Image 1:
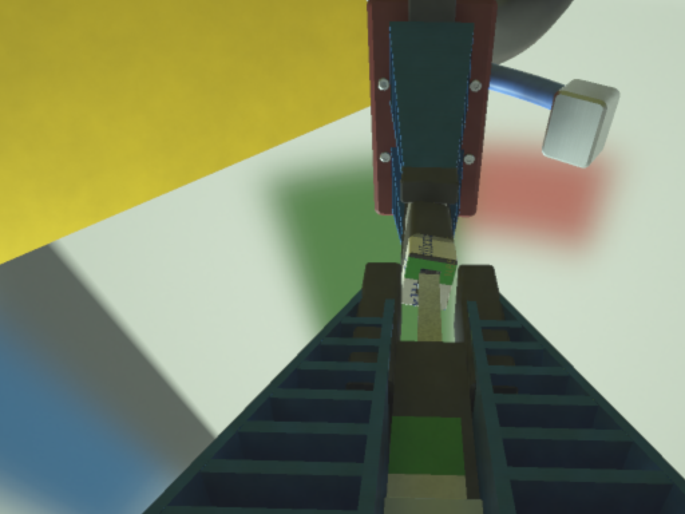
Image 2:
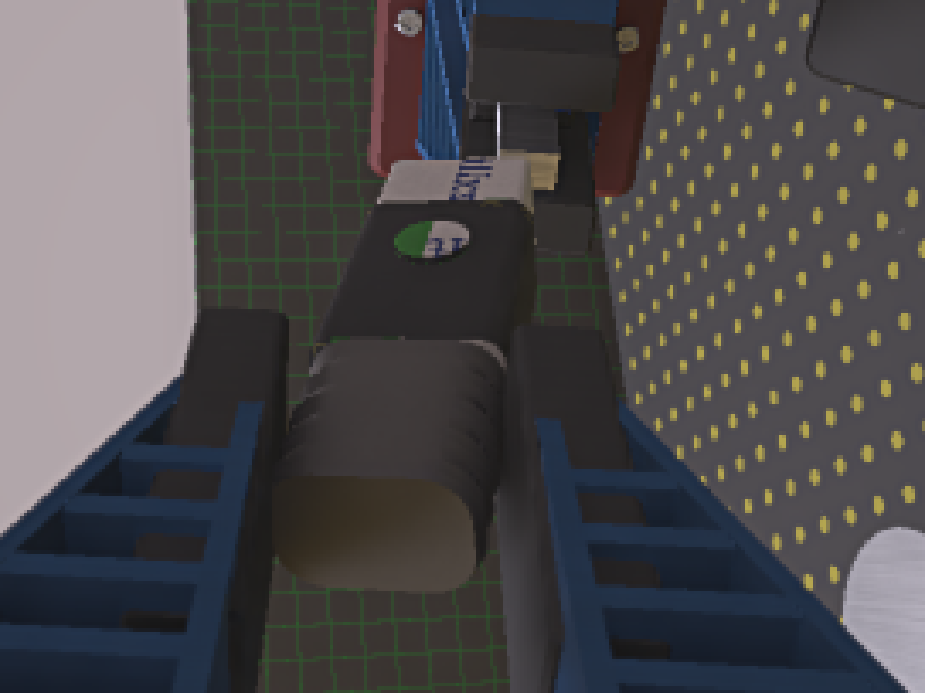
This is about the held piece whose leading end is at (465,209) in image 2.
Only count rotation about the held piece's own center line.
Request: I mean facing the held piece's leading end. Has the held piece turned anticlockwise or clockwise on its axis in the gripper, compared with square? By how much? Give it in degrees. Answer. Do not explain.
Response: clockwise, 10 degrees

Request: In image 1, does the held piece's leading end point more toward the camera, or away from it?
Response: toward

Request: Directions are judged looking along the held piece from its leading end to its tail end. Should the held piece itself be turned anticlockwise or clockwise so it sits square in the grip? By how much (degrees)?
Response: anticlockwise, 10 degrees

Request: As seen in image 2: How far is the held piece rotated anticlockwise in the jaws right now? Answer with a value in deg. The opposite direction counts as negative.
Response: 10
